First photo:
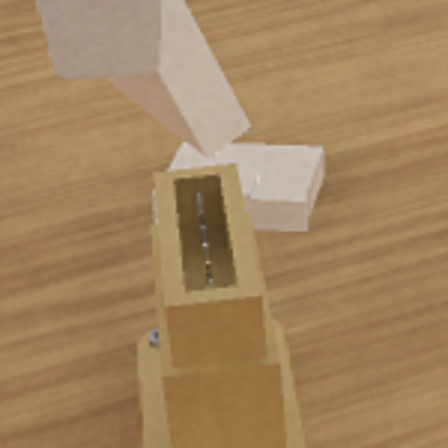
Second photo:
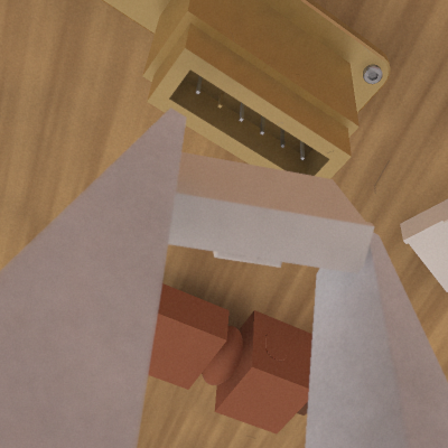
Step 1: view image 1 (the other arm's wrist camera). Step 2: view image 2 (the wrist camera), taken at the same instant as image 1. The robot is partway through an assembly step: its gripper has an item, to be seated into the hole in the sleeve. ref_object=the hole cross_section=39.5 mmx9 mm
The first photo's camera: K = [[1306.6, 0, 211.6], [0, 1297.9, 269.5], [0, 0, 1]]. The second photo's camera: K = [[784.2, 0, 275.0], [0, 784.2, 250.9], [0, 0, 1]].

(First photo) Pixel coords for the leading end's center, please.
[179, 107]
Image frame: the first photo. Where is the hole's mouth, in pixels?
[203, 228]
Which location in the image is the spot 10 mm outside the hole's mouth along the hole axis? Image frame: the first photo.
[198, 180]
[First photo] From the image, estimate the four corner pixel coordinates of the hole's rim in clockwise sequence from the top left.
[173, 179], [219, 173], [238, 285], [185, 292]
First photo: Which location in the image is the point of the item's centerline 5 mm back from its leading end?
[166, 83]
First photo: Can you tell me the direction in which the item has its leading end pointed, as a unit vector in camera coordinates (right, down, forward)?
[0.42, 0.71, 0.57]
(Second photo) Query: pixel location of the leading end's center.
[236, 182]
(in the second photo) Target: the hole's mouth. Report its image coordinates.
[251, 129]
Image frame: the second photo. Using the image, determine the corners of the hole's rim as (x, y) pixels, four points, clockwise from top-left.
[190, 69], [330, 159], [306, 184], [168, 98]
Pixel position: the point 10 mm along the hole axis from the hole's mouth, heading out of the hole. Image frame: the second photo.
[250, 153]
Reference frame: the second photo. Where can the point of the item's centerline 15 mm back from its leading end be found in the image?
[244, 205]
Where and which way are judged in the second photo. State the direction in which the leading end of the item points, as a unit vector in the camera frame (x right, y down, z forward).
[-0.15, -0.36, 0.92]
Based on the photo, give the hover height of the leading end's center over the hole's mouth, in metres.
0.0268
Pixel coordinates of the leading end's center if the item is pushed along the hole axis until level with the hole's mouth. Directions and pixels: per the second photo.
[241, 114]
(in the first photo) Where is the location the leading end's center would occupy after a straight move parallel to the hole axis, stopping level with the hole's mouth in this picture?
[194, 242]
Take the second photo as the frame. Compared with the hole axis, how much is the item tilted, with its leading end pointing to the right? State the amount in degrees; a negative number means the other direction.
-8
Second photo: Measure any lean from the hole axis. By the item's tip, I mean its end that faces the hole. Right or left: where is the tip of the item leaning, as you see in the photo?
left
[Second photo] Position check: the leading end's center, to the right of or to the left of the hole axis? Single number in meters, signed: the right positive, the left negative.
-0.0026
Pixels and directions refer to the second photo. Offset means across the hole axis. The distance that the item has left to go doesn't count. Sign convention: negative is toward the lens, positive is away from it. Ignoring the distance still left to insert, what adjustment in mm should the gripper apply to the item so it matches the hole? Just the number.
3.8
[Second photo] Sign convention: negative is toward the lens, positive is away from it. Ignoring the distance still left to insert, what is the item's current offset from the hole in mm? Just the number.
-3.8
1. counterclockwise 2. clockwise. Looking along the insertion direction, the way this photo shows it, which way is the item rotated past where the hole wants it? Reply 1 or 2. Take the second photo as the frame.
1
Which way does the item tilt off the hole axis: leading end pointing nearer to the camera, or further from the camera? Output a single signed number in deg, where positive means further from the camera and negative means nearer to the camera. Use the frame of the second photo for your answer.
19
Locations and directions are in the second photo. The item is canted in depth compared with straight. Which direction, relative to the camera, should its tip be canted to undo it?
Toward the camera
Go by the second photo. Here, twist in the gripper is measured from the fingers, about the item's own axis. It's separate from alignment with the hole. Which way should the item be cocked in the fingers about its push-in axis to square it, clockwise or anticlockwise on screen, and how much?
clockwise, 22°
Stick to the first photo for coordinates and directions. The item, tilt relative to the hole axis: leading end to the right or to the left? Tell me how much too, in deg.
20° right
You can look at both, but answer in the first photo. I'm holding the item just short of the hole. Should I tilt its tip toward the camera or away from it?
Toward the camera.
